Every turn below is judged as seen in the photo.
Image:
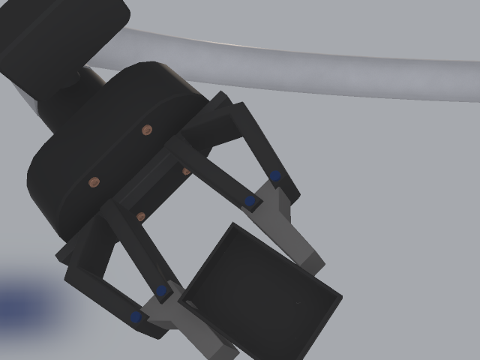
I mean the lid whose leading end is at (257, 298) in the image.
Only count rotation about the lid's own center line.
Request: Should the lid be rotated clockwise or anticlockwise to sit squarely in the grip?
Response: clockwise
